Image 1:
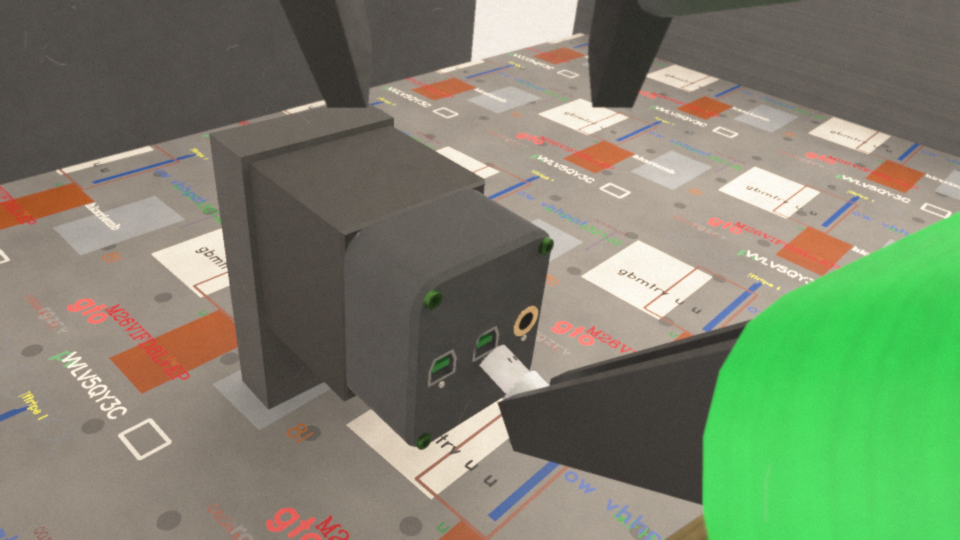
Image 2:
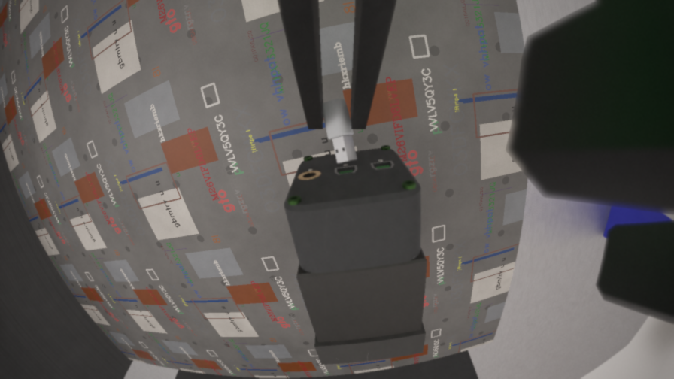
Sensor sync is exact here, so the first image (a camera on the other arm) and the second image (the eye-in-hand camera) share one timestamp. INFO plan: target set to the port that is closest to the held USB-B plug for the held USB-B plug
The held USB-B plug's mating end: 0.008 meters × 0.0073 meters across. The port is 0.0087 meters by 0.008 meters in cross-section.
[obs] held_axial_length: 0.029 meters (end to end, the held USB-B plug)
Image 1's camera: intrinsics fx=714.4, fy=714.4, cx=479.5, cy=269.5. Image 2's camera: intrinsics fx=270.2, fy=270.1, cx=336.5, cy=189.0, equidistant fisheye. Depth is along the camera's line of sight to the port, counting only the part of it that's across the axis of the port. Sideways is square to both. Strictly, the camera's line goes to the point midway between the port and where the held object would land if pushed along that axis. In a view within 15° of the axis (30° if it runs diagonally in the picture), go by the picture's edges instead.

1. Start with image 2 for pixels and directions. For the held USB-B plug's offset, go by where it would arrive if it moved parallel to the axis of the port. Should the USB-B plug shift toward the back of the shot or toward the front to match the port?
Toward the front
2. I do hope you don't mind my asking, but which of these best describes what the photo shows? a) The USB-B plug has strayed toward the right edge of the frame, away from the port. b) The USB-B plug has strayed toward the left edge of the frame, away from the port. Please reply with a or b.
a
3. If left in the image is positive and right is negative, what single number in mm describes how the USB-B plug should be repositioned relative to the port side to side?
+0.7 mm
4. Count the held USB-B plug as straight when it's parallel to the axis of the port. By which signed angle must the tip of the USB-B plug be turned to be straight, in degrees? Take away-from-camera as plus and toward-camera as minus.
+19°
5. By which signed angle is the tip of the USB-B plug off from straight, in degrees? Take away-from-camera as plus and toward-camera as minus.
-19°
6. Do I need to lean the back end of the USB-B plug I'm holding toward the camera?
Yes.
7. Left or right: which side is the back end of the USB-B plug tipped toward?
Left
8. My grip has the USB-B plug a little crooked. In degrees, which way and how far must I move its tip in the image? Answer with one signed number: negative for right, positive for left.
4°
